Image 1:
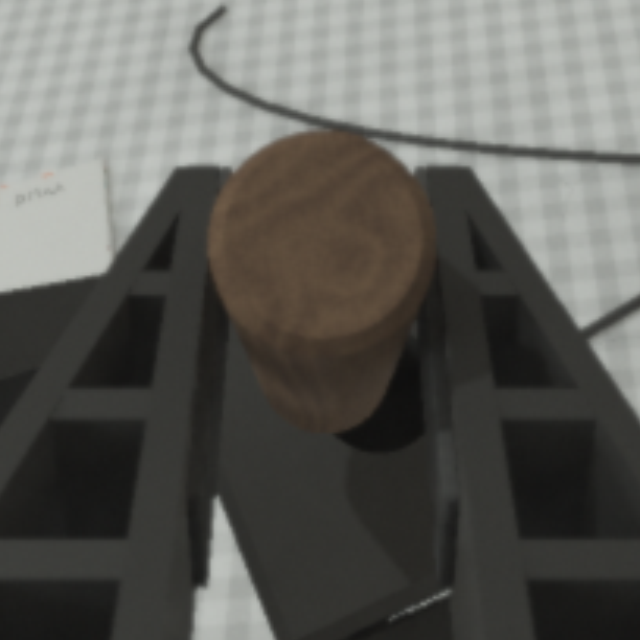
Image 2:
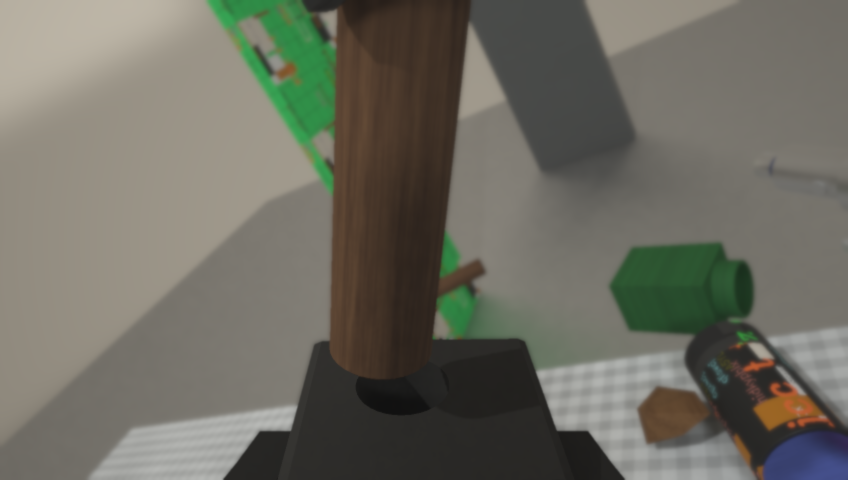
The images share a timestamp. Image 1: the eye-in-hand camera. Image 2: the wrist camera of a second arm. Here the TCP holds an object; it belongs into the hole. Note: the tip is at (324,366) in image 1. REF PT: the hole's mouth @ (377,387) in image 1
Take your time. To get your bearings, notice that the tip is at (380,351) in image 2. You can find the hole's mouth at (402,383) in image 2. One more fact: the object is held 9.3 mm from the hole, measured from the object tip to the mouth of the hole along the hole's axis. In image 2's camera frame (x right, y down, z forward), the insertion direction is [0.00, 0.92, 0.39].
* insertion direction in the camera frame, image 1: [0.00, 0.43, 0.90]
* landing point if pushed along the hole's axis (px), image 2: (382,407)
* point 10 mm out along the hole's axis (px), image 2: (401,326)
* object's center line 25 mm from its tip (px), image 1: (323,335)
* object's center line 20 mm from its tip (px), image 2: (389,215)

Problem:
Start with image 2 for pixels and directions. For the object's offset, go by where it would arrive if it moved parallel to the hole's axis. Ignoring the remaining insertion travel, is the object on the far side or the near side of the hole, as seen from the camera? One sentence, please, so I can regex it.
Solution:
It is on the near side.

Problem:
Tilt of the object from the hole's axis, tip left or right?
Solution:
left
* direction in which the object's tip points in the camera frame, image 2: [-0.09, 0.90, 0.42]
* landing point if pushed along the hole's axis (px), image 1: (323,383)

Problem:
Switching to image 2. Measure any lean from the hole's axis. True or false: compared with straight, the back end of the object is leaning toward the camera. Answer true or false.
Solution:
true
